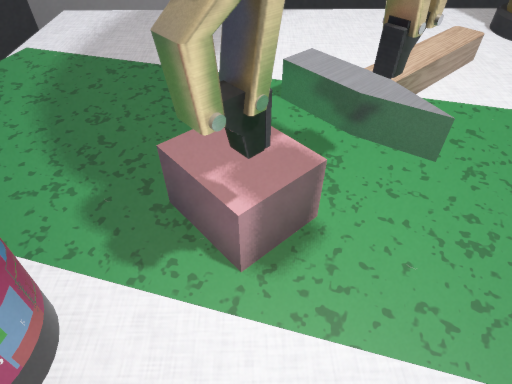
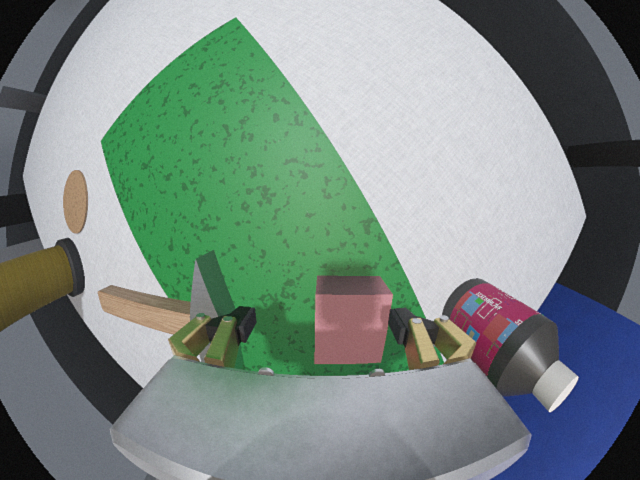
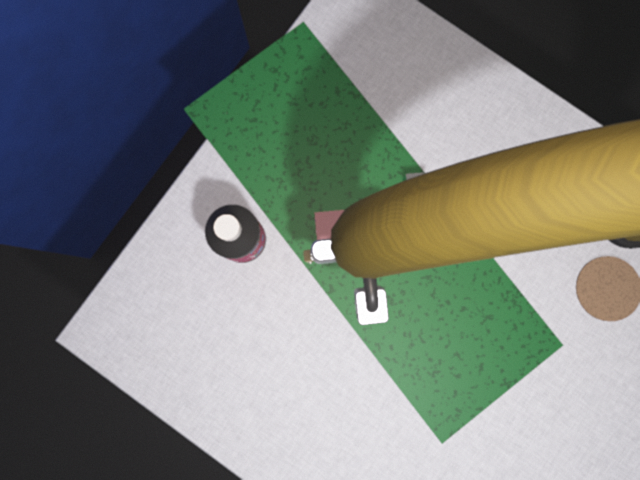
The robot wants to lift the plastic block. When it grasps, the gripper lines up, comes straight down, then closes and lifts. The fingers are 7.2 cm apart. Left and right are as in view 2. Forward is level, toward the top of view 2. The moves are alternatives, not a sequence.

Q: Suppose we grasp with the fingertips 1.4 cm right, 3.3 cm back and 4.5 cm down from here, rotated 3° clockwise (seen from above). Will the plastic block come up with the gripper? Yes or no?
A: Yes

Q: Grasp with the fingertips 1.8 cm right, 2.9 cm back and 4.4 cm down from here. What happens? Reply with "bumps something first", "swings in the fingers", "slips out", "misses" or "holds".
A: holds

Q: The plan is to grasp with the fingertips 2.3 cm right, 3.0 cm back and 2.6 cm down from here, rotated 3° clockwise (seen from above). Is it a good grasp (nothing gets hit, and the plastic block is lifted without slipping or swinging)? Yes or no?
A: No

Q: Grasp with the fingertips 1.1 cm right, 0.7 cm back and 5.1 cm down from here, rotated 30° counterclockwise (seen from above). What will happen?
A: It slips out as the fingers close.

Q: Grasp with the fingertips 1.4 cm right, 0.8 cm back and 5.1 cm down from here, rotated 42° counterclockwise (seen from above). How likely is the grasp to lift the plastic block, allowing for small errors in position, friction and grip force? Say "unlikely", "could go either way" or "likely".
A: unlikely

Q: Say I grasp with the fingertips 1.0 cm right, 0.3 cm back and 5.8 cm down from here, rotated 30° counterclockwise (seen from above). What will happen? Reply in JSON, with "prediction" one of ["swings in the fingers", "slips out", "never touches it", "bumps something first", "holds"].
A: {"prediction": "slips out"}

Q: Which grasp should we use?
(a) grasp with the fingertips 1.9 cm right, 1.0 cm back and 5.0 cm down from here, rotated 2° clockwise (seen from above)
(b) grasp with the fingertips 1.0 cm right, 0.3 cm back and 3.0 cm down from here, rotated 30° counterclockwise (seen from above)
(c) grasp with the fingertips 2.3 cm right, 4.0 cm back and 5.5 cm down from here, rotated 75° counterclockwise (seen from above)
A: (a)

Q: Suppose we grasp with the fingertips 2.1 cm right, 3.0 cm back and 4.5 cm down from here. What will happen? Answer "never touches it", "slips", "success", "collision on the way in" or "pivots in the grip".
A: success

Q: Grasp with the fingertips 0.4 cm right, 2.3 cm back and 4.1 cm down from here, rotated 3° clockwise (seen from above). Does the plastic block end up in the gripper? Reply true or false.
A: false

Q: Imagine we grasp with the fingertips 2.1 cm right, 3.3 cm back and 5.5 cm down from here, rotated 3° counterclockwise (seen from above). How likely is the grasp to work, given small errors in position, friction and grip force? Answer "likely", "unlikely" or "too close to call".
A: likely
